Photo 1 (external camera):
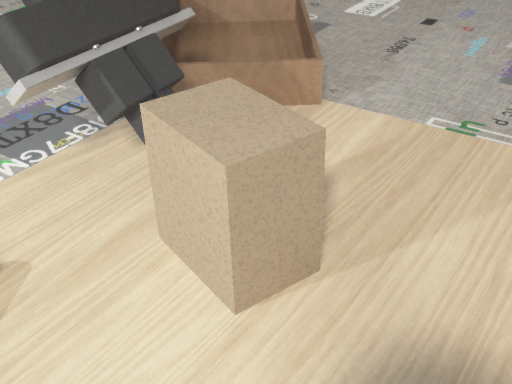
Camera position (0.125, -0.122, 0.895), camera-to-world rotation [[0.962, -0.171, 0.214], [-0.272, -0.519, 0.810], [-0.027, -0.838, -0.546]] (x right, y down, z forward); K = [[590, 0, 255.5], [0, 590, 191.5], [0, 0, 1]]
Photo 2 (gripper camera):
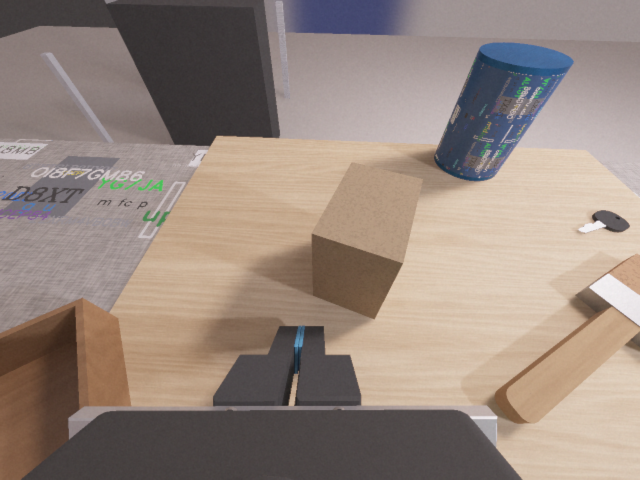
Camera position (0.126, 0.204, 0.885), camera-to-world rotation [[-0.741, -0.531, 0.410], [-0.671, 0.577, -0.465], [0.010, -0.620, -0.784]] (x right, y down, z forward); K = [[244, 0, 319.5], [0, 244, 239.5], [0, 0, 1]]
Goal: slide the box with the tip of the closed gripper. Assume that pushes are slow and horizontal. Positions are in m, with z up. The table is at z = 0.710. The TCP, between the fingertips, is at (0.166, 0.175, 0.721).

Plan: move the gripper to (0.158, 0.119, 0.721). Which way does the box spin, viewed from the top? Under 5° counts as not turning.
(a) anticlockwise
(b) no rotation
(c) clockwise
a
